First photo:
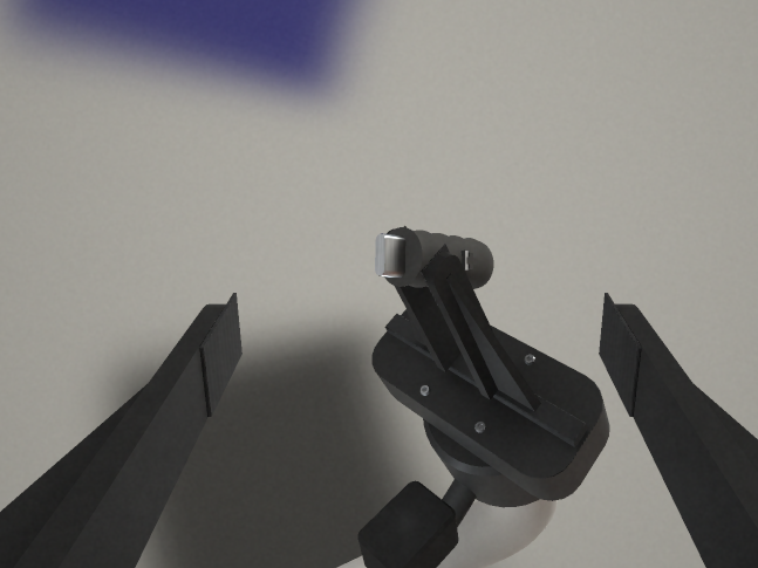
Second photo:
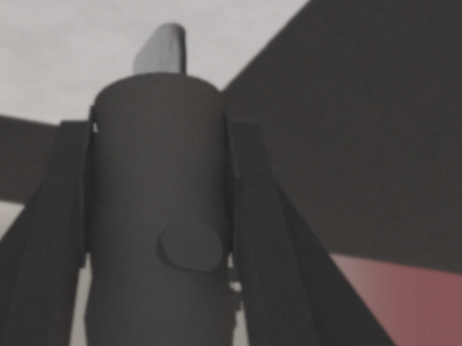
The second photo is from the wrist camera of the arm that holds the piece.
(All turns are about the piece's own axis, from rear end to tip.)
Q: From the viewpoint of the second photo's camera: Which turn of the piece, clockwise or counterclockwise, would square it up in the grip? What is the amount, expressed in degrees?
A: 22.7° counterclockwise
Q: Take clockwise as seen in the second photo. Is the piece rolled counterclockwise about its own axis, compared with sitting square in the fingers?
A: no
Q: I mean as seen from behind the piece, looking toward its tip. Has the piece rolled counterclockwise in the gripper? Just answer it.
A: no
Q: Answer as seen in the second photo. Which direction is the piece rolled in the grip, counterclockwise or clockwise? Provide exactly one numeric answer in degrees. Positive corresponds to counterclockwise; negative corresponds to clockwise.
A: -22.7
